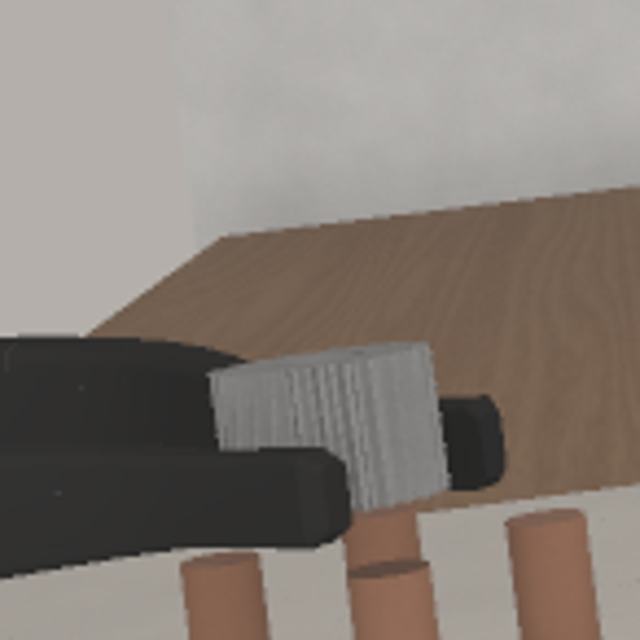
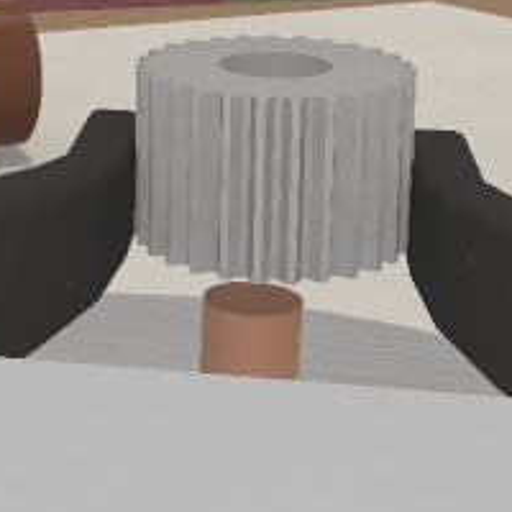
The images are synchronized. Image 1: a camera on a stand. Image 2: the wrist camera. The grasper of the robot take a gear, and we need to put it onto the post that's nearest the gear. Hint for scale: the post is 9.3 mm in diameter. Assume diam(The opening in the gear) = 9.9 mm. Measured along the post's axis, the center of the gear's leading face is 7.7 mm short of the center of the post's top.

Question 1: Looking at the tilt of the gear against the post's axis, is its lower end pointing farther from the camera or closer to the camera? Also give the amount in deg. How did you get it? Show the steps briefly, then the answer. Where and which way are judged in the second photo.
If it were straight, the gear would be seen about 72° from end-on
It's seen about 70° from end-on
Its tail end leans 72 - 70 = 2° closer to the camera, so its lower end points farther from the camera
Answer: Farther, 2 deg
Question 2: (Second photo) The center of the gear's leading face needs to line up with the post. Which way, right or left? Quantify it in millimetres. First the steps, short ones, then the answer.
Lower end at (270, 234), post at (253, 298)
Gap along the axis ≈ 7.7 mm
Pushed straight on, it lands at (266, 316)
Its miss has a component of 14.1 px right
Scale that way ≈ 10.97 px/mm
Offset = 14.1 / 10.97 = 1.3 mm
Answer: Left, 1.3 mm
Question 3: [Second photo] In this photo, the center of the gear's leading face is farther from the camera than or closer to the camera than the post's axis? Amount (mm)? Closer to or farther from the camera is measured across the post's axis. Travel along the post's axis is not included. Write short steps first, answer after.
The second photo: lower end at (270, 234), post at (253, 298)
The first photo: lower end at (339, 500), post at (387, 568)
Let g be the gap along the axis, d the offset away from the second photo's camera, and s the offset to the right in the second photo
s ≈ 1.3 mm
In the second photo it looks 5.7 mm out along the axis: 0.94 g + 0.34 d = 5.7
In the first photo it looks -4.3 mm across the axis (right is positive): 0.79 d - 0.62 s = -4.3
Solving: g = 7.7 mm, d = -4.4 mm
Answer: Closer, 4.4 mm
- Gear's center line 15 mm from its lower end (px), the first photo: (320, 363)
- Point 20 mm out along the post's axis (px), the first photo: (363, 385)
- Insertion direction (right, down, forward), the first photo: [0.13, 0.99, 0.01]
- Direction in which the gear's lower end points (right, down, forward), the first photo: [0.14, 0.99, -0.03]
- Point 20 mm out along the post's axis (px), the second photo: (264, 88)
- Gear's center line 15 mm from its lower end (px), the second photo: (275, 70)
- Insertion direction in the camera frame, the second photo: [-0.04, 0.98, 0.17]
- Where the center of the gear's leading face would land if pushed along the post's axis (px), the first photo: (348, 570)
